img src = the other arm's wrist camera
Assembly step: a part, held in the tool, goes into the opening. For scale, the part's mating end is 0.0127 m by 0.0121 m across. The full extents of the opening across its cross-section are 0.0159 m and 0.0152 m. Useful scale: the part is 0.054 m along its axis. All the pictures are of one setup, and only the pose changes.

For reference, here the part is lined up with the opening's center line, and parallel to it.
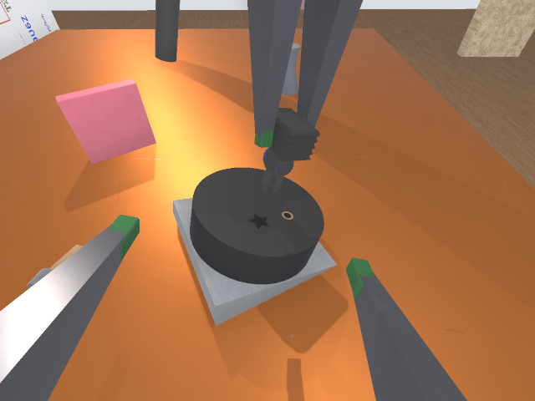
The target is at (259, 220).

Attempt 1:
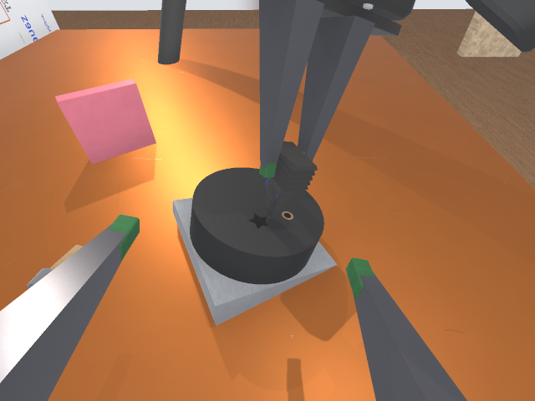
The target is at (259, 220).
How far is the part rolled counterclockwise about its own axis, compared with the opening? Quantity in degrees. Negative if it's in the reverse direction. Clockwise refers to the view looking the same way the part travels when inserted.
0
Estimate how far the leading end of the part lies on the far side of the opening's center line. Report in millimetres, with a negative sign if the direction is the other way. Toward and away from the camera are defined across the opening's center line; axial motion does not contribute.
+7
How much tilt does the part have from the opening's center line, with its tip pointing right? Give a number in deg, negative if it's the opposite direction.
-3
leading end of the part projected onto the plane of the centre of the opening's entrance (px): (267, 217)

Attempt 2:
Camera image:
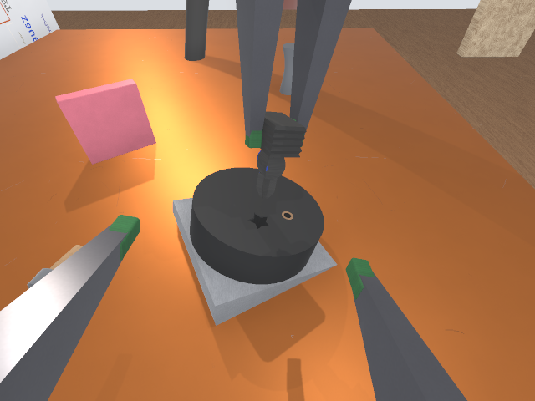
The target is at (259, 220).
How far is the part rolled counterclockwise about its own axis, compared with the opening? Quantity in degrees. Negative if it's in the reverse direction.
-6
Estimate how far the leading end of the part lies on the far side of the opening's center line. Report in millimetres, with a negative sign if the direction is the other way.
-2
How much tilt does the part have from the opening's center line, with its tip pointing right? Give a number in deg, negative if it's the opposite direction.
+5
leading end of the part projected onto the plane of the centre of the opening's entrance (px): (256, 222)

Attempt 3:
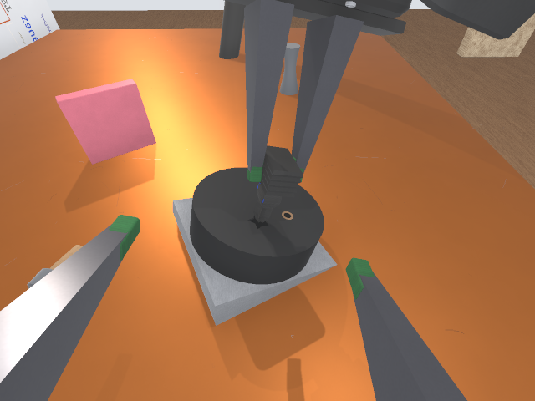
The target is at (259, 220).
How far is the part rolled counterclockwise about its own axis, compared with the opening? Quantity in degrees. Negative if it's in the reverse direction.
-14
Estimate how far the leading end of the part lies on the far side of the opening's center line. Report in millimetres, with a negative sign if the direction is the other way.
0
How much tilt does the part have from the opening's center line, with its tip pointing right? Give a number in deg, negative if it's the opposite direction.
-2
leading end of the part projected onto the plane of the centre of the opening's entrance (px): (259, 220)

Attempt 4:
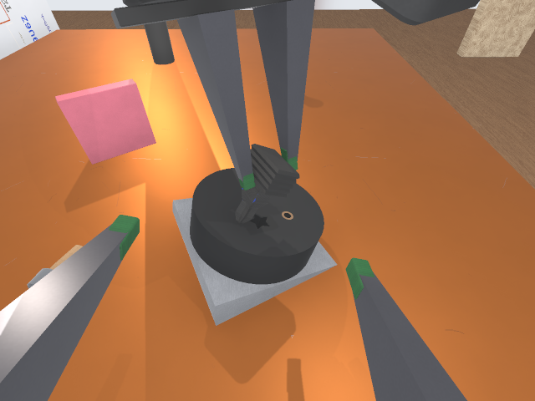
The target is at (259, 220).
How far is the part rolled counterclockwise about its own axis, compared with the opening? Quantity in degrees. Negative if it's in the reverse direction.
+3
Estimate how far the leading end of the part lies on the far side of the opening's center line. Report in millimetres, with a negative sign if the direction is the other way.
-7
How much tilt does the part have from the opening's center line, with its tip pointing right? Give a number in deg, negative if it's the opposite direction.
-14
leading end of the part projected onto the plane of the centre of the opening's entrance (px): (239, 222)

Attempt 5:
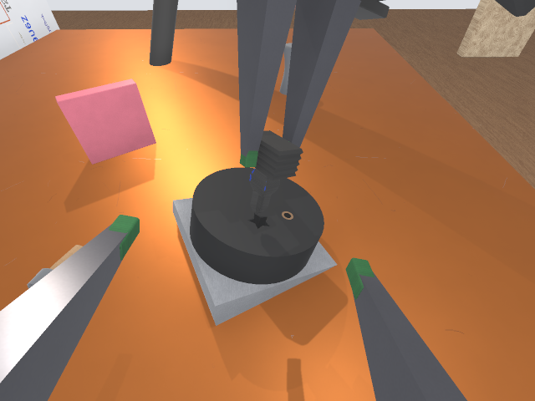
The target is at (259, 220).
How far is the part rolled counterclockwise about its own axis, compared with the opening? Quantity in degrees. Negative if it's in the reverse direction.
+10
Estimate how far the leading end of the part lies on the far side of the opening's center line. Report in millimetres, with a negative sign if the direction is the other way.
-4
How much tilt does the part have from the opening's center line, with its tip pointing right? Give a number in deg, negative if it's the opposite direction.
+2
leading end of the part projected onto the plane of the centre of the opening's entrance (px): (253, 223)

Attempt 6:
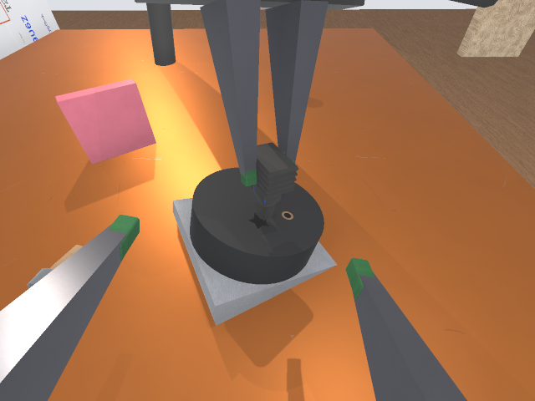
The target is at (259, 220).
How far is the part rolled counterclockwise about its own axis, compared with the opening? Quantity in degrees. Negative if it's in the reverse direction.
+1
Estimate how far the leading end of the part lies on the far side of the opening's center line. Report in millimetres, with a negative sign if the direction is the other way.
+1
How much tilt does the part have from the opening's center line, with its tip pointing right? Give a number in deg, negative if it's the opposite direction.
+8
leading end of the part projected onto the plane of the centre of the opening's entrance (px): (263, 220)

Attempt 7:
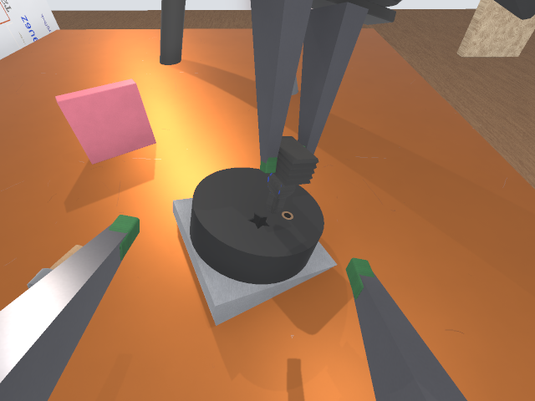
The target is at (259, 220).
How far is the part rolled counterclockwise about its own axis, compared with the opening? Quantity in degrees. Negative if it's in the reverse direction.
0
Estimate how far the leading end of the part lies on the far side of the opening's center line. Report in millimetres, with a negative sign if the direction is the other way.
+6
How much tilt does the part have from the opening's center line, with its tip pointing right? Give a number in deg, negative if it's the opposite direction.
+1
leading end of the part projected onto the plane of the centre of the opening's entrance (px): (270, 218)
